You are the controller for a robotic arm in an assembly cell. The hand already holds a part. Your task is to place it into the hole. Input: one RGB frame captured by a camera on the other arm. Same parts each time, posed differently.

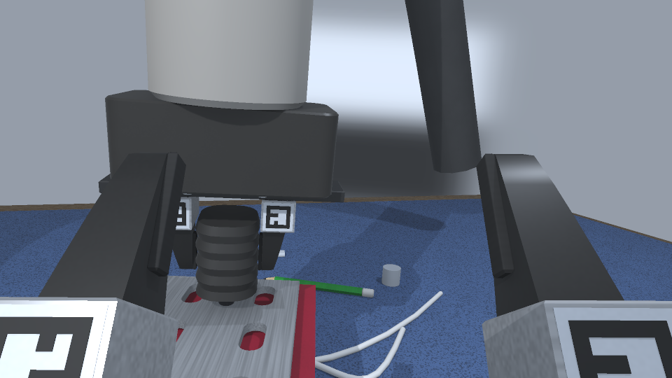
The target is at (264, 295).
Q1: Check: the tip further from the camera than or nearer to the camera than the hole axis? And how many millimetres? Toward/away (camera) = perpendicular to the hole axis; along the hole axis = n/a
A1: nearer, 5 mm
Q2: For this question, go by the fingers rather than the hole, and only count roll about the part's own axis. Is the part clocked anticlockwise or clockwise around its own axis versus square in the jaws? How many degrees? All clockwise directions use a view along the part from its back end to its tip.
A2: 0 deg
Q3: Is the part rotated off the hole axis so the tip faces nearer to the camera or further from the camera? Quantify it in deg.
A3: further, 5 deg
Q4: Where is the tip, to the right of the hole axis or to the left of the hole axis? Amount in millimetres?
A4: left, 21 mm
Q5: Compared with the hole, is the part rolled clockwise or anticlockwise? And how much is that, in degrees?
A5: anticlockwise, 7 deg
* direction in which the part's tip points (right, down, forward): [-0.09, 0.95, 0.29]

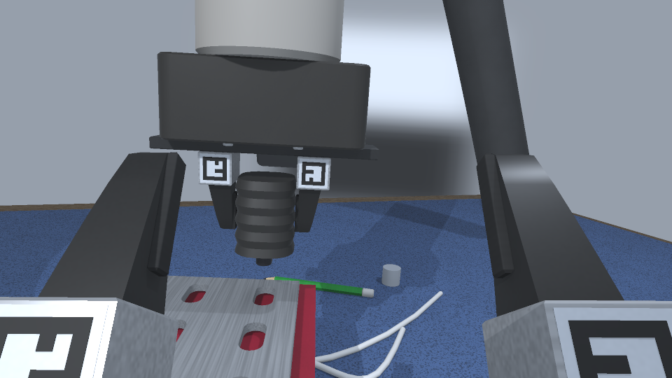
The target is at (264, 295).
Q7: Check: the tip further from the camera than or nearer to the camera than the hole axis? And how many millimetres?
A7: 0 mm
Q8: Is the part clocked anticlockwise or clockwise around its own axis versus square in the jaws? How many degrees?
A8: 0 deg
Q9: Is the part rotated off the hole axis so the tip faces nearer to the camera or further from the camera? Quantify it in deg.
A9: 0 deg
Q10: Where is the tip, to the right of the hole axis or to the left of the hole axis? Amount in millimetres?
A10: 0 mm
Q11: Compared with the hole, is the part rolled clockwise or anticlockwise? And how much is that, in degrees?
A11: 0 deg
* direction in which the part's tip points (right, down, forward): [-0.06, 0.98, 0.21]

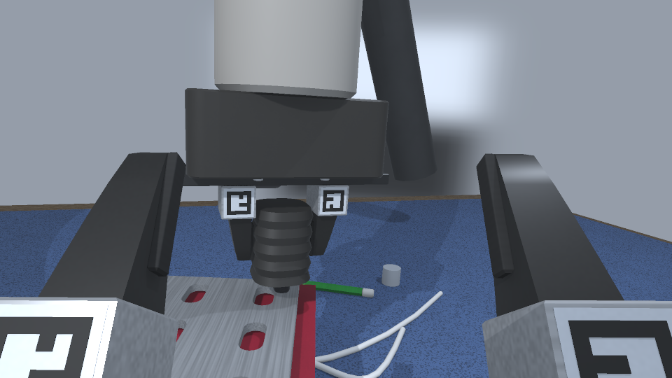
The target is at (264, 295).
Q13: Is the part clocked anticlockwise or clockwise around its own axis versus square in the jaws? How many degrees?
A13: 0 deg
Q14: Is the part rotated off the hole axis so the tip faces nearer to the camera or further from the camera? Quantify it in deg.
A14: 0 deg
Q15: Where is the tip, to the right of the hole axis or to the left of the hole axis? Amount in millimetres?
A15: right, 8 mm
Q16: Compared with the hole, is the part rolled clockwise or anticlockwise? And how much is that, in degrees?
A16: anticlockwise, 17 deg
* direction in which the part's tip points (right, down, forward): [-0.06, 0.98, 0.21]

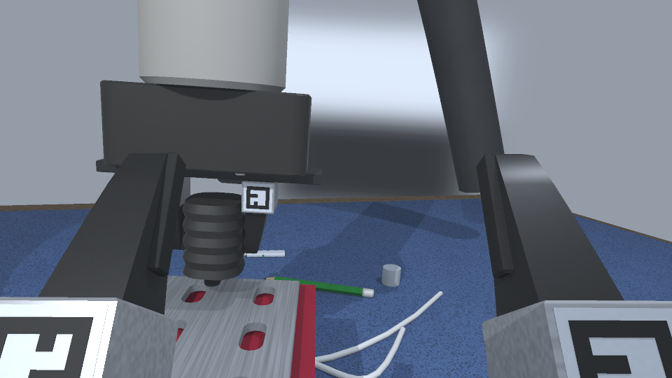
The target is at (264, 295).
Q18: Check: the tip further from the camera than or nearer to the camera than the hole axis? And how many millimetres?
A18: further, 8 mm
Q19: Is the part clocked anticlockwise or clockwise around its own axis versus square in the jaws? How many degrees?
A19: 0 deg
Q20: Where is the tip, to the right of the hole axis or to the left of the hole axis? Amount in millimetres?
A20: left, 28 mm
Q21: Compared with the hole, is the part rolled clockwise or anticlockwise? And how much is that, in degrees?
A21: 0 deg
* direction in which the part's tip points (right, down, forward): [-0.07, 0.98, 0.21]
